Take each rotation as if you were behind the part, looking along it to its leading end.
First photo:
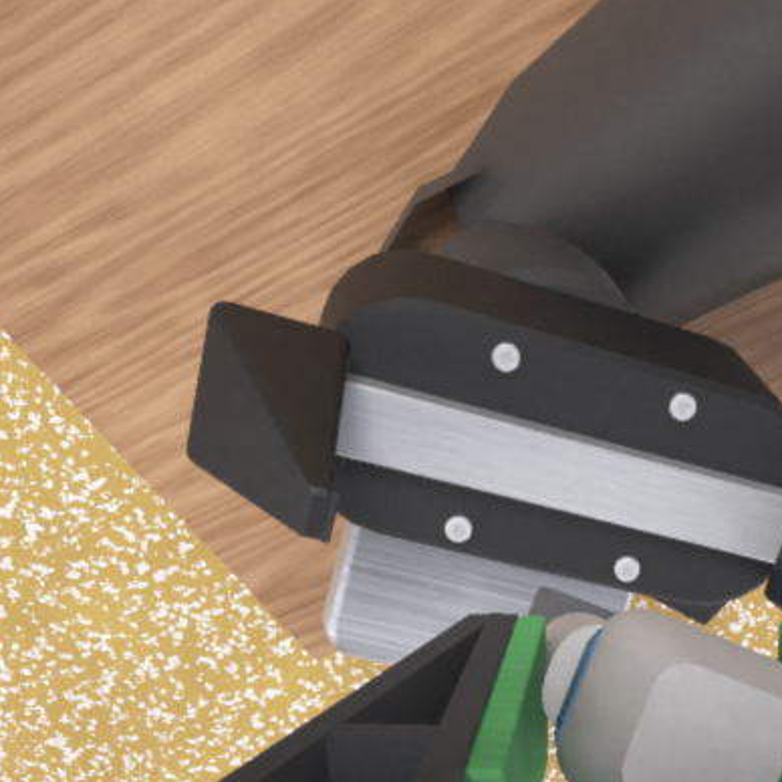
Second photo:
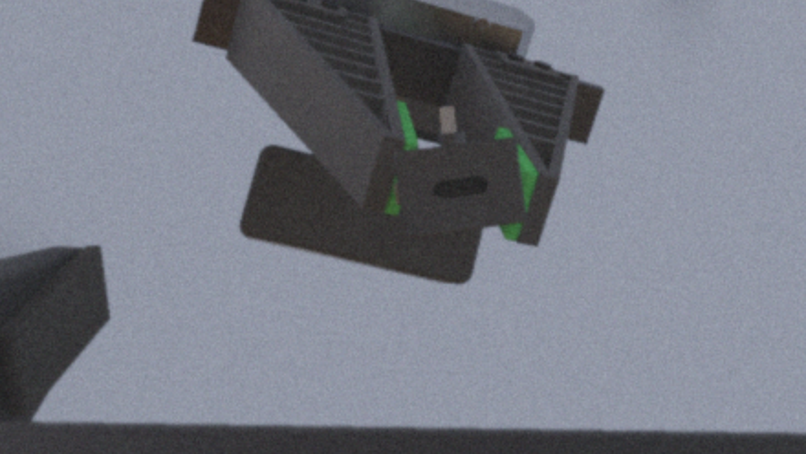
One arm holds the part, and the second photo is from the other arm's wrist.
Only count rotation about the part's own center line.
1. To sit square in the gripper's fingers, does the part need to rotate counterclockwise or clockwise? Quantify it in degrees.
Counterclockwise, 21°
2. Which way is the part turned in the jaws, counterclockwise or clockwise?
Clockwise
